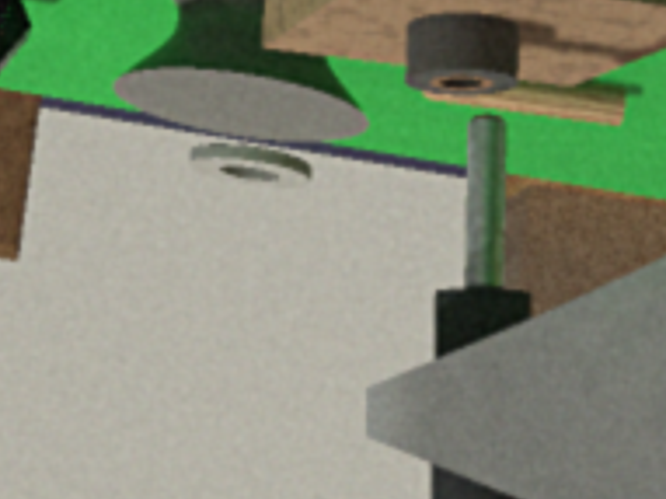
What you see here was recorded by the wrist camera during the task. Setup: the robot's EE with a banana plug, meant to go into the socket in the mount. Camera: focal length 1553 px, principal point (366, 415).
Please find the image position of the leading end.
(487, 116)

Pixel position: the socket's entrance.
(461, 82)

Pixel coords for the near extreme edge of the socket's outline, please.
(461, 77)

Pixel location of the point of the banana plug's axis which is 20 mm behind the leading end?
(483, 312)

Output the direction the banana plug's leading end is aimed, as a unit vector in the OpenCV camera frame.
[0.03, -1.00, 0.01]

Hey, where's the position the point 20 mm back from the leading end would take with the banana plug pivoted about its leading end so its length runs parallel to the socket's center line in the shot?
(483, 312)

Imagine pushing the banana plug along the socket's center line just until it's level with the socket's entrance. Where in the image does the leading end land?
(488, 89)

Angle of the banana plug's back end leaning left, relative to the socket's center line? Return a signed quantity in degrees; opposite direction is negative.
0

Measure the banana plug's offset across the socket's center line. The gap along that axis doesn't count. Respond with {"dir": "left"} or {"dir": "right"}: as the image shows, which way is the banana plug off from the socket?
{"dir": "right"}

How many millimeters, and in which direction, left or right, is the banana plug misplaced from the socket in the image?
2.7 mm, right

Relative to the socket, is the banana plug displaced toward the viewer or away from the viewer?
Away from the viewer
